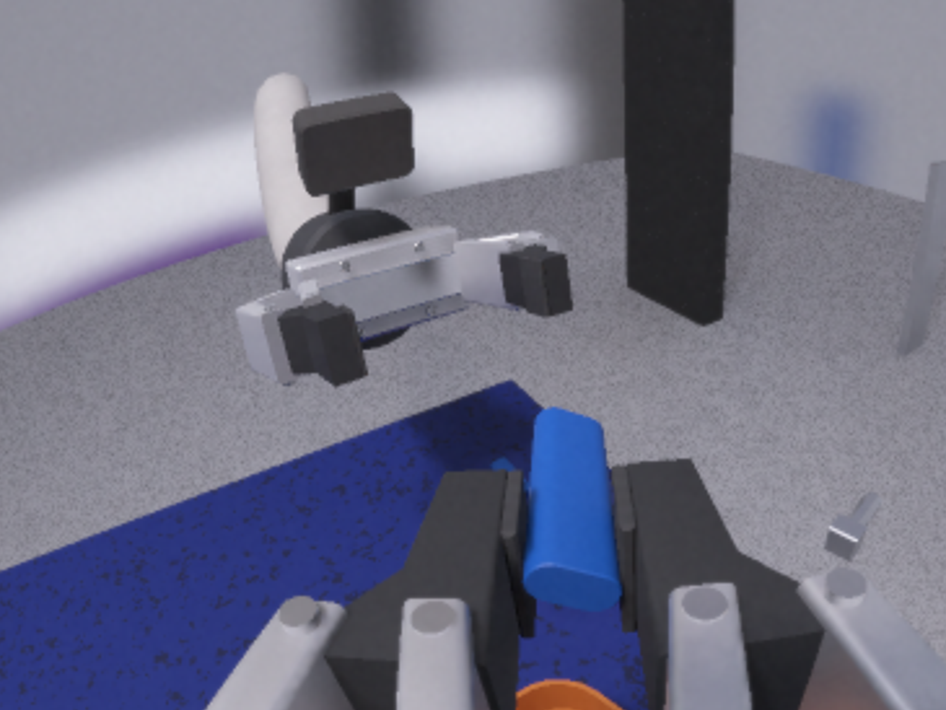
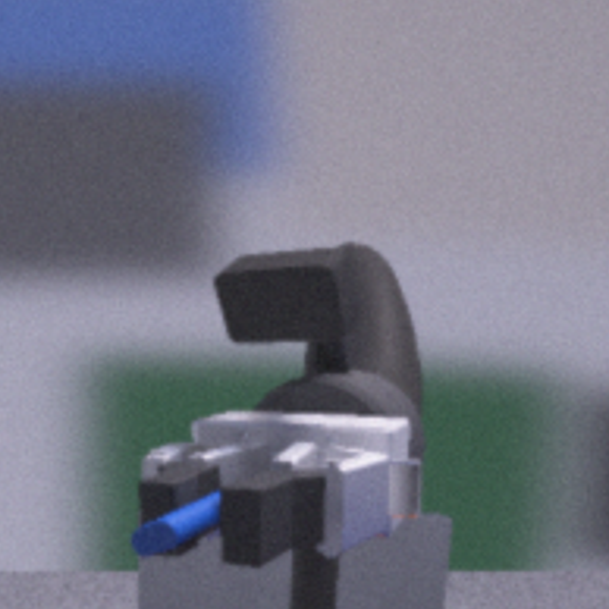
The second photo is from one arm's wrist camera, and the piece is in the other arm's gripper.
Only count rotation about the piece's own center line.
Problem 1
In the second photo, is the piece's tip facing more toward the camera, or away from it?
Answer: Toward
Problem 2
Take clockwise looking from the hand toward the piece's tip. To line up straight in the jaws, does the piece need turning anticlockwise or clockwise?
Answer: Anticlockwise
